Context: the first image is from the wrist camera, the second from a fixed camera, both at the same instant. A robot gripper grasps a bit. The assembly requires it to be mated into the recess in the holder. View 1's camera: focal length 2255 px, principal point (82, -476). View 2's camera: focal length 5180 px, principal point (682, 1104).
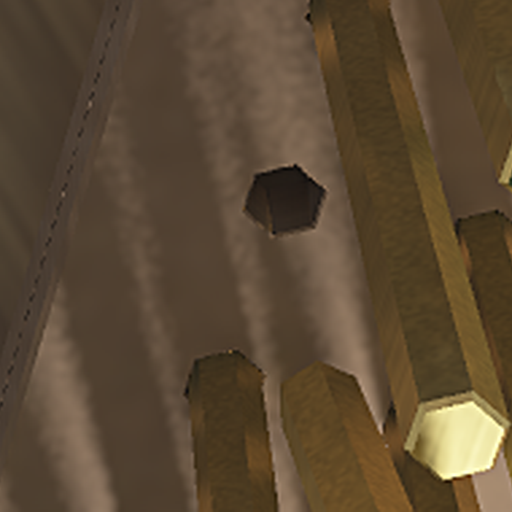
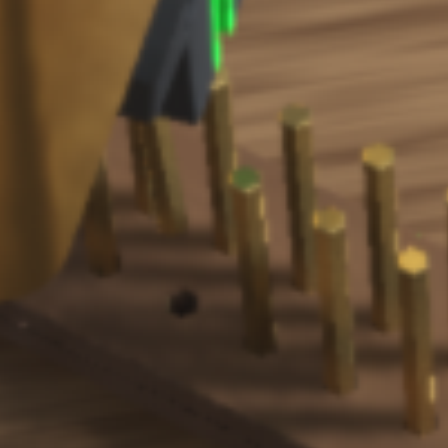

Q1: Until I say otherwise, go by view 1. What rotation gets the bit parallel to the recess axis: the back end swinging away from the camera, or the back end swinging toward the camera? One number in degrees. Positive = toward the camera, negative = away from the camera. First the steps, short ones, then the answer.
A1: If it were straight, the bit would be seen about 38° from end-on
It's seen about 34° from end-on
Its back end leans 38 - 34 = 4° toward the camera, so its tip points away from the camera
Final answer: -4
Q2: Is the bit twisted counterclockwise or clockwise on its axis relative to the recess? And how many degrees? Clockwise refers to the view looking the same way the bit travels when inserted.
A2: counterclockwise, 16°
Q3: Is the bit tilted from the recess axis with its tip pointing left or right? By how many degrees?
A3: left, 7°
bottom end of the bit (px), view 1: (317, 397)
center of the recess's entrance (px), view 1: (285, 201)
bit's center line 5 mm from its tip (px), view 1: (341, 459)
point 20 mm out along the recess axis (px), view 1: (327, 452)
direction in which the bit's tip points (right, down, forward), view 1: [-0.11, -0.17, 0.98]
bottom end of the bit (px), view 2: (173, 226)
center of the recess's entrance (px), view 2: (182, 303)
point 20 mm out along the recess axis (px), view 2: (171, 207)
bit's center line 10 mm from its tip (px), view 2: (162, 168)
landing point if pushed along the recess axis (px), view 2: (182, 303)
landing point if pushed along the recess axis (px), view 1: (284, 202)
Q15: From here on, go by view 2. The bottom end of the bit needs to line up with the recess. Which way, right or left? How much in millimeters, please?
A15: 0.0 mm
